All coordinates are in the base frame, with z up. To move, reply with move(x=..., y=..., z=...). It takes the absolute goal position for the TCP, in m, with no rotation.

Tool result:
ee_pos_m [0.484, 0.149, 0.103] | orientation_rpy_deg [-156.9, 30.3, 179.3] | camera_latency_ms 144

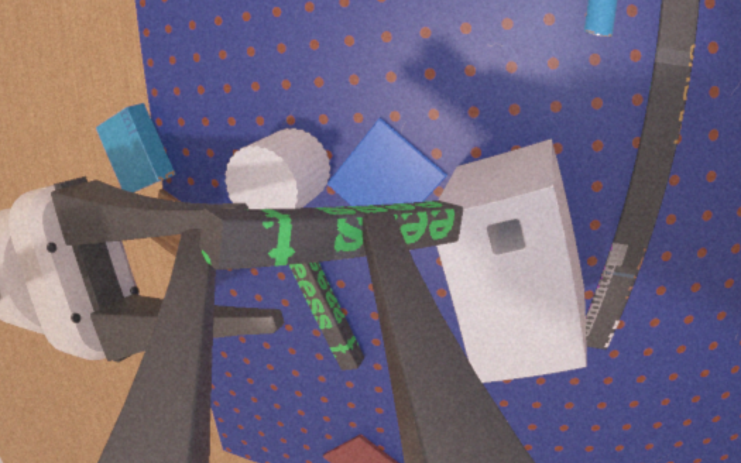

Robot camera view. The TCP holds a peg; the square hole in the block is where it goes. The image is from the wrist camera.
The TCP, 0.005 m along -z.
move(x=0.484, y=0.149, z=0.098)

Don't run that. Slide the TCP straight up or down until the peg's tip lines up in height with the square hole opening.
move(x=0.484, y=0.149, z=0.088)
